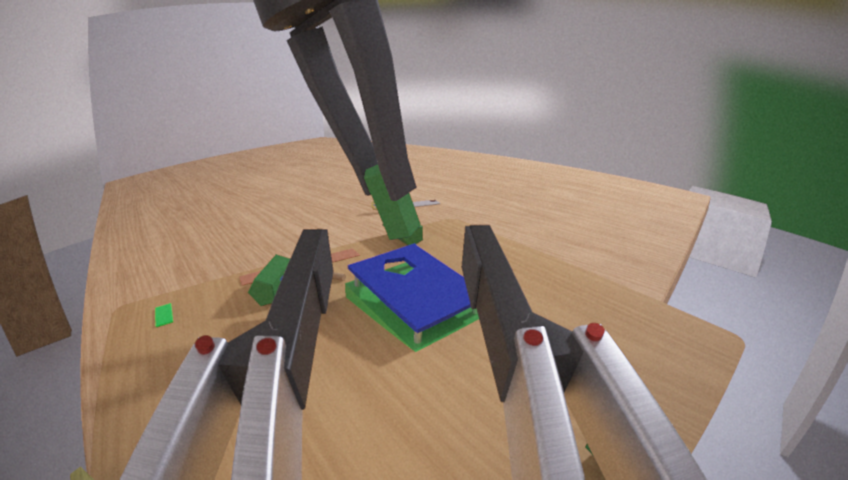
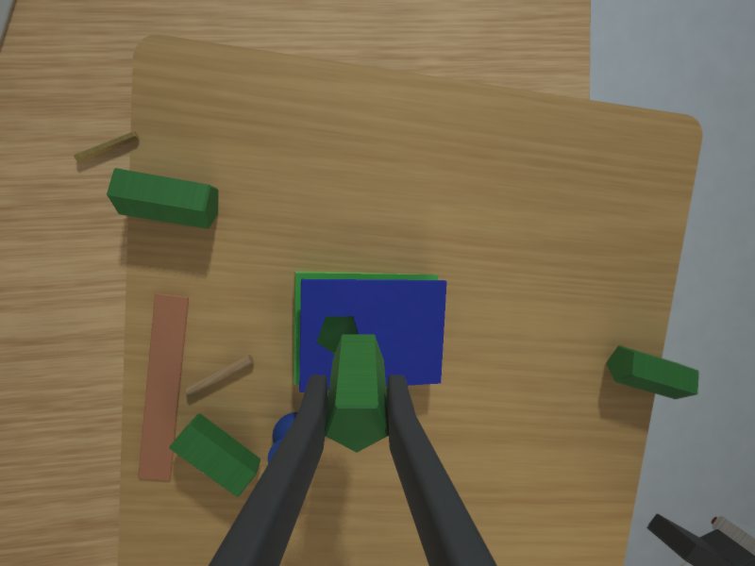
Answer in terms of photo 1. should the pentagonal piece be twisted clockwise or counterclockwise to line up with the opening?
clockwise
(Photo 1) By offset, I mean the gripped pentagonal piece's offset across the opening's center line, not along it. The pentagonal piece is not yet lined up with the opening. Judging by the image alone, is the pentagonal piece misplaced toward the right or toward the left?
Toward the right
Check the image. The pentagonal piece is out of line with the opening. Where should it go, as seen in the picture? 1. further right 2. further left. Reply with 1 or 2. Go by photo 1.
2
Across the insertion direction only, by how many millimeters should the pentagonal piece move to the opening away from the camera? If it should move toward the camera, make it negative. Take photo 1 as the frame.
+3.9 mm
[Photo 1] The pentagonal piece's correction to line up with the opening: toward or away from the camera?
Away
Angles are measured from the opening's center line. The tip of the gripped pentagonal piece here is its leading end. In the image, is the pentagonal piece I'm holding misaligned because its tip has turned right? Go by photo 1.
Yes
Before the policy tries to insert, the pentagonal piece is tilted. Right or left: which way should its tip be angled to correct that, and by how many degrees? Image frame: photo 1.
Left, 21 degrees
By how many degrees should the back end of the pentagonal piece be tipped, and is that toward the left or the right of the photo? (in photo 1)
21°, toward the right.
